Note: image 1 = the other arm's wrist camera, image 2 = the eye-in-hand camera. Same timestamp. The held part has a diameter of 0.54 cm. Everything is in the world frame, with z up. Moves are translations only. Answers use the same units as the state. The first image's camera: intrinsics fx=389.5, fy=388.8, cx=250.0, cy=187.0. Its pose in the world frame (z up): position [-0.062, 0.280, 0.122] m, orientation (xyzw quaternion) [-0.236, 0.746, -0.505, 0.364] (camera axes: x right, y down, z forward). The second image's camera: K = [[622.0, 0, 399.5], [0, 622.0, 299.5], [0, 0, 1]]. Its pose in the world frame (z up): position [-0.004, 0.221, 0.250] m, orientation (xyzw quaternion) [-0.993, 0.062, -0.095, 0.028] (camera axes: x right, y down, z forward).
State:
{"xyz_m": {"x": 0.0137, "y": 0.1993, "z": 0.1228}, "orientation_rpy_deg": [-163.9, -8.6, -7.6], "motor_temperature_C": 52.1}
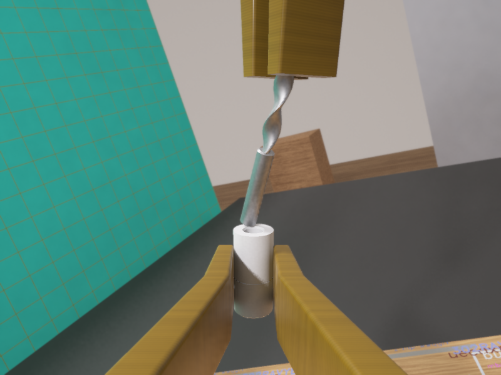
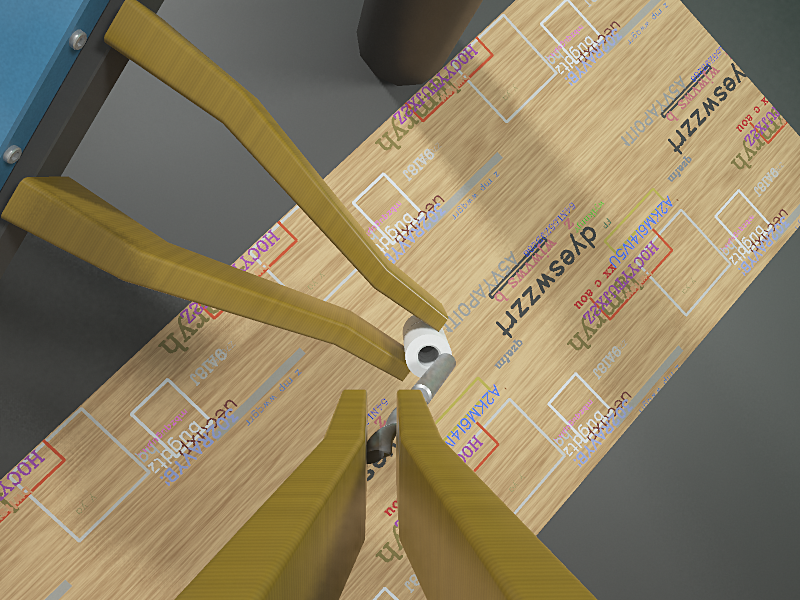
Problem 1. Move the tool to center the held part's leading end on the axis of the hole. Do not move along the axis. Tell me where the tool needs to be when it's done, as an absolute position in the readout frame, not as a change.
{"x": 0.0089, "y": 0.2011, "z": 0.1223}
